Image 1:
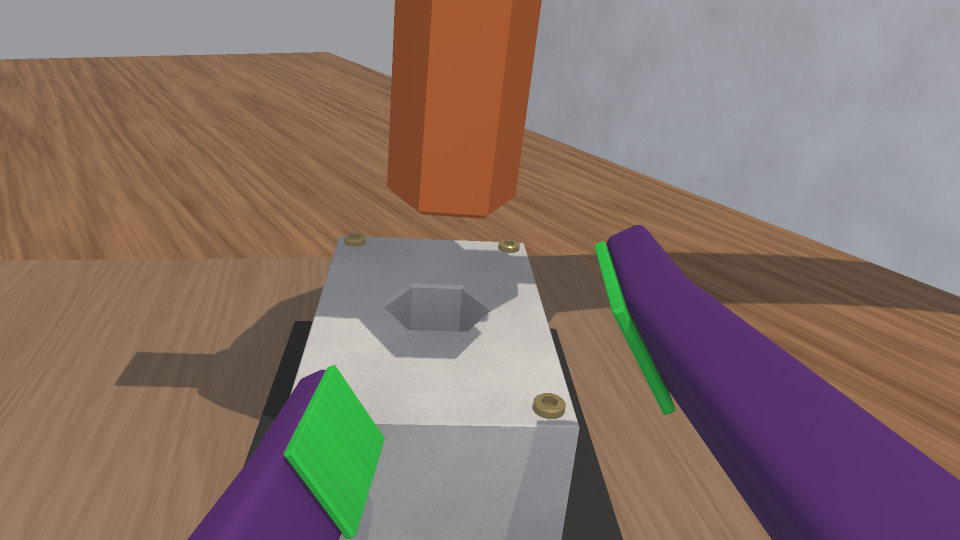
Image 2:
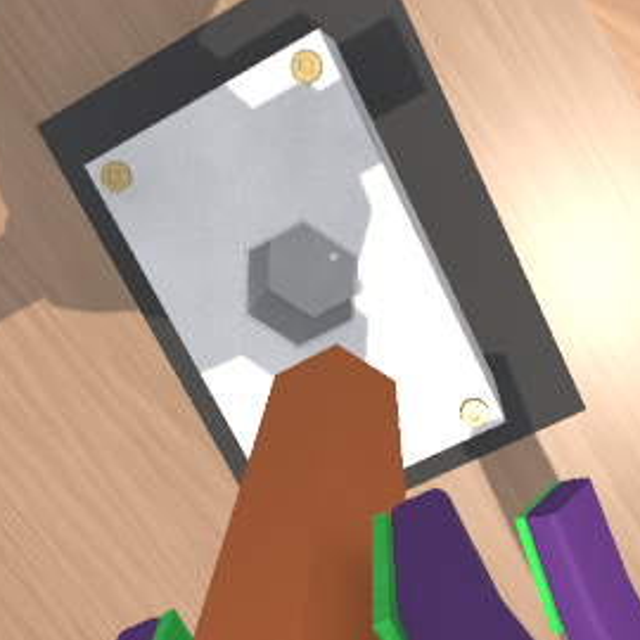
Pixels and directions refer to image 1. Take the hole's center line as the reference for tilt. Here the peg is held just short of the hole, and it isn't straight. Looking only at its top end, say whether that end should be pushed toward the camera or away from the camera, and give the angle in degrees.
Away from the camera, 2.8°
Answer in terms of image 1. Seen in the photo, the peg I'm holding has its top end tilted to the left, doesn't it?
No
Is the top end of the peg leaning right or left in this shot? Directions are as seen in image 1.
Right.
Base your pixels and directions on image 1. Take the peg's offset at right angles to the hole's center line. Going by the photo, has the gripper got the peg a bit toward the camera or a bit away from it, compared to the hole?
A bit toward the camera, 21.2 mm.
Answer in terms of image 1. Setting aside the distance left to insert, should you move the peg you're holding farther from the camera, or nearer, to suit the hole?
Farther
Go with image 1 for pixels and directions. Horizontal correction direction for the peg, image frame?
left
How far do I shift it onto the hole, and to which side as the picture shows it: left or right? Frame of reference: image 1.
1.9 mm to the left
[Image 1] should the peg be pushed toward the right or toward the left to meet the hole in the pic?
toward the left
